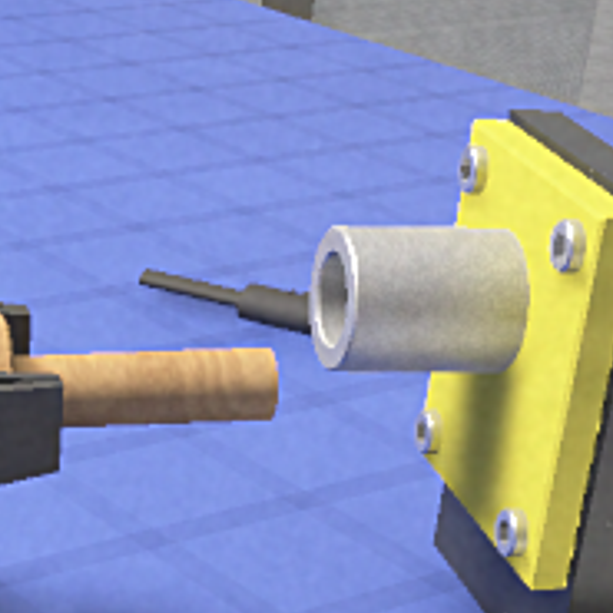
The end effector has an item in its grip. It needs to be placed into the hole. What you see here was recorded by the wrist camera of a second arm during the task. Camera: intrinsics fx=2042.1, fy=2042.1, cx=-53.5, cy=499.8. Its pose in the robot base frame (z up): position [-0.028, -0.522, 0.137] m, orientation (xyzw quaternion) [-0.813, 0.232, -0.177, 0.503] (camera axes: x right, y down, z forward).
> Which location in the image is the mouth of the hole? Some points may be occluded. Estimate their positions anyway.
(331, 299)

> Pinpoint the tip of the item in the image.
(268, 383)

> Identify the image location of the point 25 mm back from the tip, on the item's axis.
(76, 391)

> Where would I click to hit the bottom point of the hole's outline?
(330, 344)

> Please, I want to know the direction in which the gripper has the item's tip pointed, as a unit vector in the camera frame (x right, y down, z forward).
[0.99, -0.04, 0.11]

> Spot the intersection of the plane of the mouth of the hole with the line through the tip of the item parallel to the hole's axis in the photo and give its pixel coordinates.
(348, 384)

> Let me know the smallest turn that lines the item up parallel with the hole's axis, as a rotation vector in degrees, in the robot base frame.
[1, 2, 0]

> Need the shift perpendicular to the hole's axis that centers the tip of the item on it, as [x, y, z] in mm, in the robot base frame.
[4.9, 9.8, 7.6]

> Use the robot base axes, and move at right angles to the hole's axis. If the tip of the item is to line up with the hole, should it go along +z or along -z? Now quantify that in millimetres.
+z, 8 mm

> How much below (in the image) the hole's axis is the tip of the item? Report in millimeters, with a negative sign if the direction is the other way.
11

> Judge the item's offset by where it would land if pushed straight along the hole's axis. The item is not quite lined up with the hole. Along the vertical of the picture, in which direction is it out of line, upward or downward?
Downward

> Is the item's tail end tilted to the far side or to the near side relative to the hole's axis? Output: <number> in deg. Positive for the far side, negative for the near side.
1

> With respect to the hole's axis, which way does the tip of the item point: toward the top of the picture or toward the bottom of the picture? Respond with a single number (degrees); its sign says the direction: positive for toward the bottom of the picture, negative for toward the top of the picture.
-2

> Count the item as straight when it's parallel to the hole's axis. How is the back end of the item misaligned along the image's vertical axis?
Tilted down

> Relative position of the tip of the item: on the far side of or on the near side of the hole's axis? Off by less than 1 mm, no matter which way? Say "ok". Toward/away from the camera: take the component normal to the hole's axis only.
near side

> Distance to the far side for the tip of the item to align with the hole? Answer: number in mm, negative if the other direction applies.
8

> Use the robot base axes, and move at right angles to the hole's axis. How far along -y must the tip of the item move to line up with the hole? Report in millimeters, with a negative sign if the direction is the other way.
-10

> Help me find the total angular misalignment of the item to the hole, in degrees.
3 degrees
